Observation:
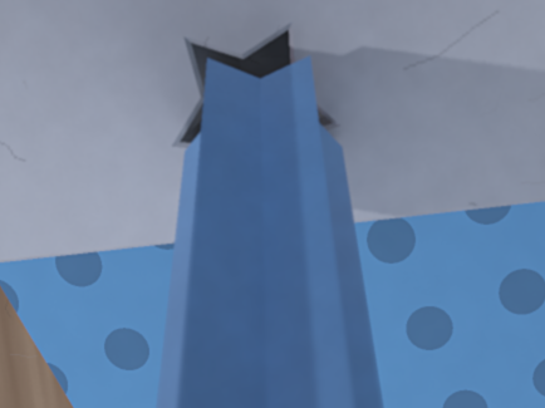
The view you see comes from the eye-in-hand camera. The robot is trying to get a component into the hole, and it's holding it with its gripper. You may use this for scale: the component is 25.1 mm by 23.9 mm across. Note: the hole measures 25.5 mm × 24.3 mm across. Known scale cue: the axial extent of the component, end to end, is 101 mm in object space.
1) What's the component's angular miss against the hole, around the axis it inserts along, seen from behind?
7 degrees clockwise
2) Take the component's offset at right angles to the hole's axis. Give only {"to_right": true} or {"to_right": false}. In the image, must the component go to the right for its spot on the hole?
{"to_right": false}
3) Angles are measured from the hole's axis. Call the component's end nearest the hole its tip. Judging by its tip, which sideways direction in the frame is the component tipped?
Left
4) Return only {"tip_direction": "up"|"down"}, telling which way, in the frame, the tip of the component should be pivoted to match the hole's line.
{"tip_direction": "down"}
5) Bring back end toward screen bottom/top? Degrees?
Toward screen top, 13°
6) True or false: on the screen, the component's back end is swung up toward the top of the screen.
False
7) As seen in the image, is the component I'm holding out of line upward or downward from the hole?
downward
